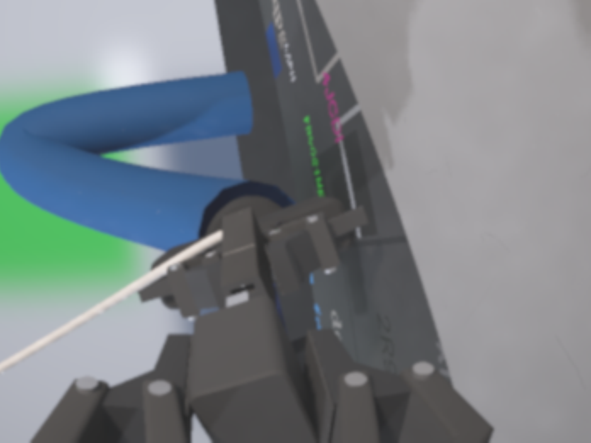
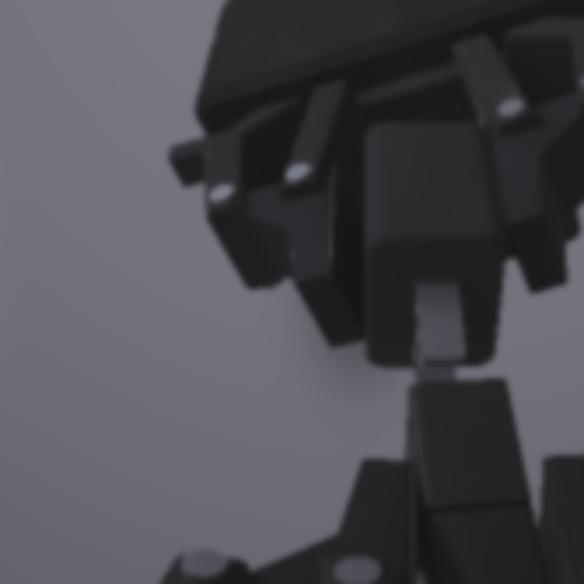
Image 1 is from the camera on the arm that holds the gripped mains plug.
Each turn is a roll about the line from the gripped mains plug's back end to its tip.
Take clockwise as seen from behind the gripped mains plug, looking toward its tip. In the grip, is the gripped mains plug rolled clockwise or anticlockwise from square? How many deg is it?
anticlockwise, 21 degrees
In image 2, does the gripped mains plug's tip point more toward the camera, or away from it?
toward
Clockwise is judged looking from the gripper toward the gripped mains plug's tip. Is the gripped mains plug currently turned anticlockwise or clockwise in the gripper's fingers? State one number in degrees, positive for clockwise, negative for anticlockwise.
-21
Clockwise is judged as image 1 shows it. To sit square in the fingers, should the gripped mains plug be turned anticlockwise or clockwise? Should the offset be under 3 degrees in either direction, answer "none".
clockwise
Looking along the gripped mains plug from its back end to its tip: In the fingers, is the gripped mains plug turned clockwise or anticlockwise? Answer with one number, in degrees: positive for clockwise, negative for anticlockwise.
-21
